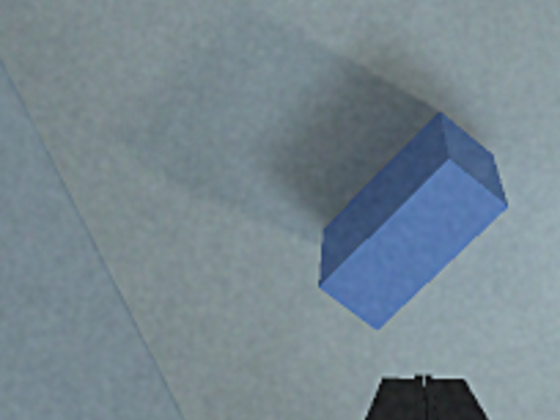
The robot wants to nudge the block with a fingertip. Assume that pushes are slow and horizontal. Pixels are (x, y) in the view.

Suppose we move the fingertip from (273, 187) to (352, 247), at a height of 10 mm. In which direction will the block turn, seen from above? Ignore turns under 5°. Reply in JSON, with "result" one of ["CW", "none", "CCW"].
{"result": "CCW"}
